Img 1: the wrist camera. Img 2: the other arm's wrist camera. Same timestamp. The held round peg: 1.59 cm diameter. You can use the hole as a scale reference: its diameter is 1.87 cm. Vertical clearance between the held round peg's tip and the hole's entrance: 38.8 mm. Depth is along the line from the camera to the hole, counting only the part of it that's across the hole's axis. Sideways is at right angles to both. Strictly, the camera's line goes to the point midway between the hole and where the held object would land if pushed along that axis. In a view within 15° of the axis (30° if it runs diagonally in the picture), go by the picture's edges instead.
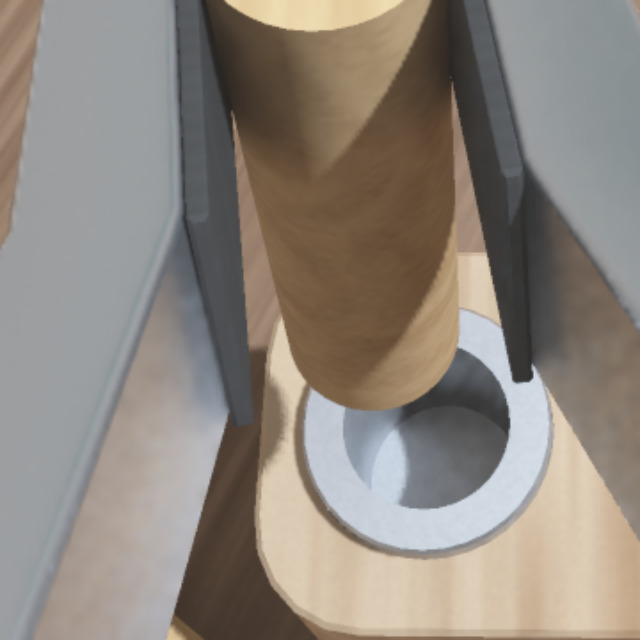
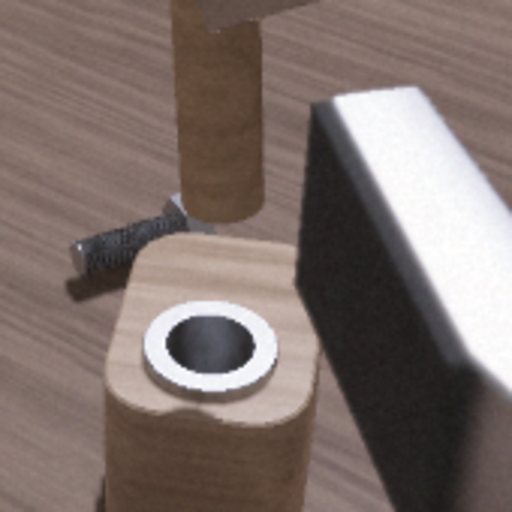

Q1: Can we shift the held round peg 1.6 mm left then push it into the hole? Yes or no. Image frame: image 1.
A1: No. That move goes the wrong way. Swing the held round peg's top 5 deg left and 3 deg towards the camera, pivoting on its tip. Shift the held round peg 1.6 mm right. Then slide it straight in.
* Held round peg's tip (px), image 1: (373, 327)
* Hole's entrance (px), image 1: (426, 423)
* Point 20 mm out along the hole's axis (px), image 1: (407, 371)
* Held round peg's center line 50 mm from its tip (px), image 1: (336, 54)
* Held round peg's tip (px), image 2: (222, 200)
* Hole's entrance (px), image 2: (210, 344)
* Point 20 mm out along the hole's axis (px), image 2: (213, 270)
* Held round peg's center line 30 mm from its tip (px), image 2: (217, 63)
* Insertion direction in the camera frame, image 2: [0.06, 0.78, 0.63]
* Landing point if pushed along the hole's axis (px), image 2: (216, 348)
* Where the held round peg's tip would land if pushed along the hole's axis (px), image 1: (415, 436)
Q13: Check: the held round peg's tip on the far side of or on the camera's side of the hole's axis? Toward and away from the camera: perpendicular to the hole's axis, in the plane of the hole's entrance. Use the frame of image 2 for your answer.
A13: Camera's side
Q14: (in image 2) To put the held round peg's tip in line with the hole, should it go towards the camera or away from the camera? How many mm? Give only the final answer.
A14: Away, 1.3 mm
